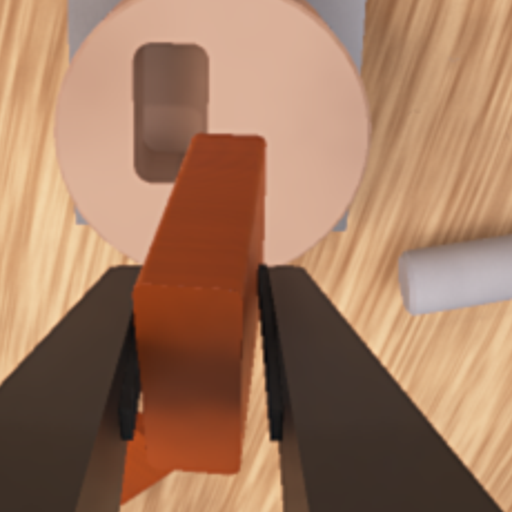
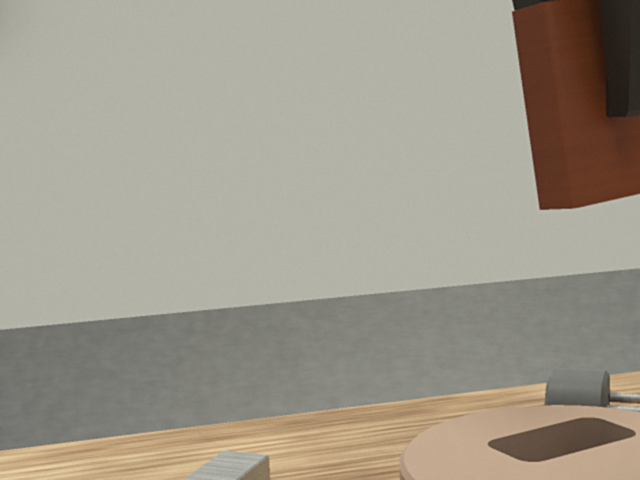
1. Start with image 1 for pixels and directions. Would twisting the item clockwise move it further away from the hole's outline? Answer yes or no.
No
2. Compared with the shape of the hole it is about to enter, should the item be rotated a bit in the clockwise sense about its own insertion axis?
Yes
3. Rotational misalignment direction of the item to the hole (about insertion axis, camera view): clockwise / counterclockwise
counterclockwise
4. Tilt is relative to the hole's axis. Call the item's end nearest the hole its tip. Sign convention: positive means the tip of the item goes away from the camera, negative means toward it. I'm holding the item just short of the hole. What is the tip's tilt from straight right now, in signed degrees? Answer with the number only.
-5
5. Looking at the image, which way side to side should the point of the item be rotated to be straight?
Left
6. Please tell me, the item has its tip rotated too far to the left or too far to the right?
Too far to the right.
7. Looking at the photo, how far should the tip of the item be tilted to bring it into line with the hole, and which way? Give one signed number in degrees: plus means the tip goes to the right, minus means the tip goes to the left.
-6°
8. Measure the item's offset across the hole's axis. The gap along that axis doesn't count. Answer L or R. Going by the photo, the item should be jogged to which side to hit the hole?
L
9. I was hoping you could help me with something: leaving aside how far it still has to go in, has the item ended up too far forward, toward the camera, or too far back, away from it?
forward
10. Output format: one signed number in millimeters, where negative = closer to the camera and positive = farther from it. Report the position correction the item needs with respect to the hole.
2
